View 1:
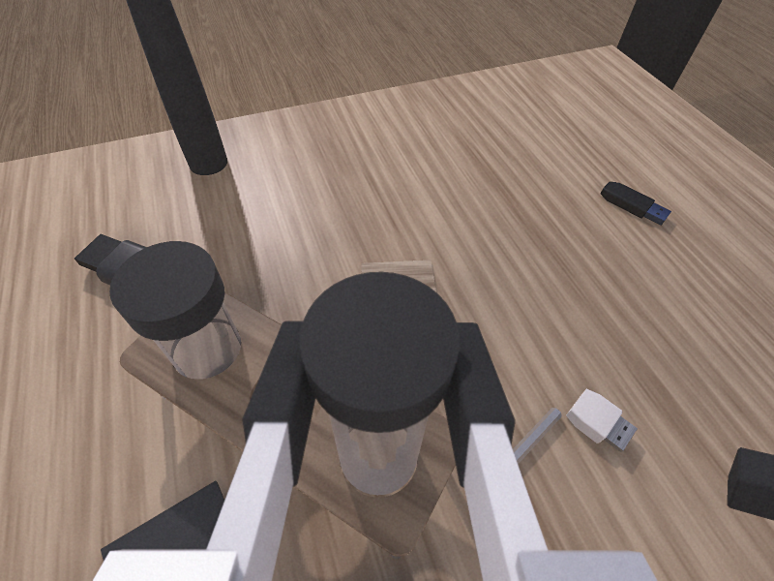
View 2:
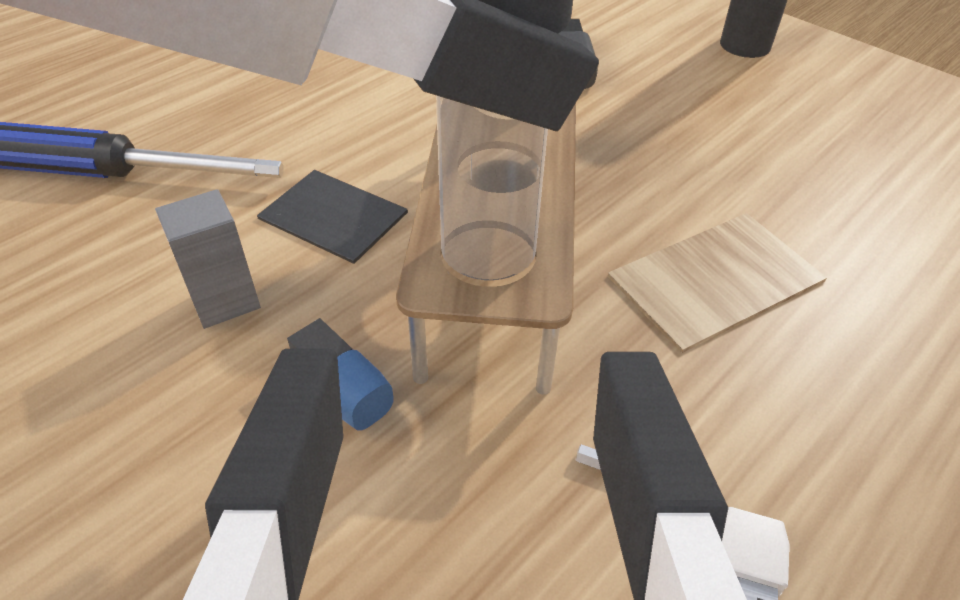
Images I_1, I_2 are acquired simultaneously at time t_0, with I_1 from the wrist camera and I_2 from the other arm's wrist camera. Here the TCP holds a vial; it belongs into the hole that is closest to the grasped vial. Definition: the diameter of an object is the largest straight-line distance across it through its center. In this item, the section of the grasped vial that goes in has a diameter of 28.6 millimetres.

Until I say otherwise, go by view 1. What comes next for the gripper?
It's lined up and straight, so push it straight in.
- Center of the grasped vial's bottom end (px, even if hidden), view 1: [378, 454]
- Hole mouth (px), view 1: [378, 455]
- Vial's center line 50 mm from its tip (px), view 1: [379, 401]
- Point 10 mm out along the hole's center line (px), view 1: [378, 446]
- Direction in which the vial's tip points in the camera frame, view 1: [-0.02, 0.59, 0.81]
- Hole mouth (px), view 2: [488, 252]
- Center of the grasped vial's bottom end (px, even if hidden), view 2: [488, 248]
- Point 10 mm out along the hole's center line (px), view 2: [489, 227]
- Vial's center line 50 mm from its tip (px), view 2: [493, 104]
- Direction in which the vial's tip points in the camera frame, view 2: [-0.01, 0.68, 0.73]
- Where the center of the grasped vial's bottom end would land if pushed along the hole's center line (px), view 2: [488, 252]
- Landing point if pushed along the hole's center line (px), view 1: [378, 455]
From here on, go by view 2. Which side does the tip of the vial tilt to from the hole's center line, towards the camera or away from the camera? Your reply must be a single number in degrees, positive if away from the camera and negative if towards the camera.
0.1
